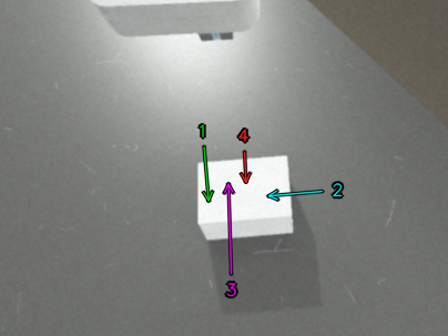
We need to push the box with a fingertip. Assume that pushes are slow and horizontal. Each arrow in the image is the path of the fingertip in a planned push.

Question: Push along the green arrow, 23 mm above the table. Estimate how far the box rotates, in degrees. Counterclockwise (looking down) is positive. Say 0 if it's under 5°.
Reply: 37
